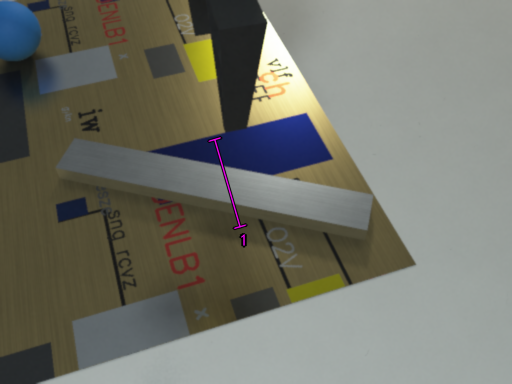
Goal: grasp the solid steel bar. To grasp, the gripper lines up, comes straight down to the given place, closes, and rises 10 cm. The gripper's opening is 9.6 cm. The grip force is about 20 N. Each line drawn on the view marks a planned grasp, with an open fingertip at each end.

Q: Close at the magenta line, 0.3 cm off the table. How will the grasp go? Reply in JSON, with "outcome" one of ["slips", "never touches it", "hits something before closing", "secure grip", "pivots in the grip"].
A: {"outcome": "pivots in the grip"}

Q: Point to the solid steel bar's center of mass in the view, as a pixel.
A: [211, 186]
